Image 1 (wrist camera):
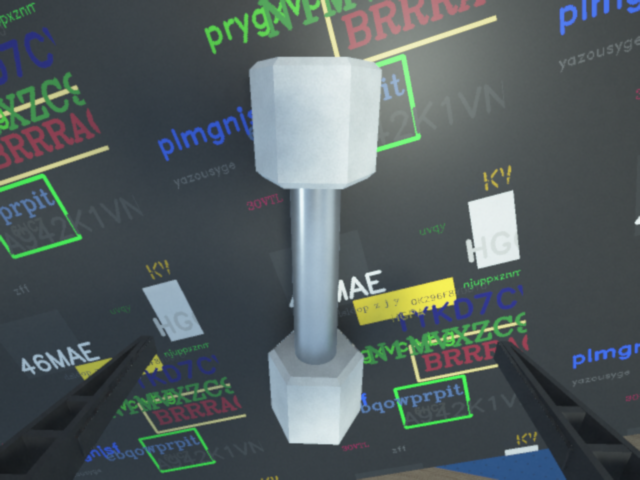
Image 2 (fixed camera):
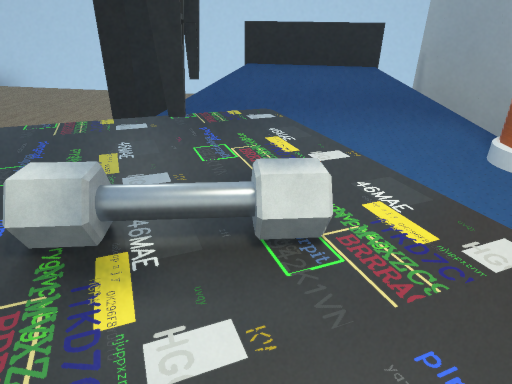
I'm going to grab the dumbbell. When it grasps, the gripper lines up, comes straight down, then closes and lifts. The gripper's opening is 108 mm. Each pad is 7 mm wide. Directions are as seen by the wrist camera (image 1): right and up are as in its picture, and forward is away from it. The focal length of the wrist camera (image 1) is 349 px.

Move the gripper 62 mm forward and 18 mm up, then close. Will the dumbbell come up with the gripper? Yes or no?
No
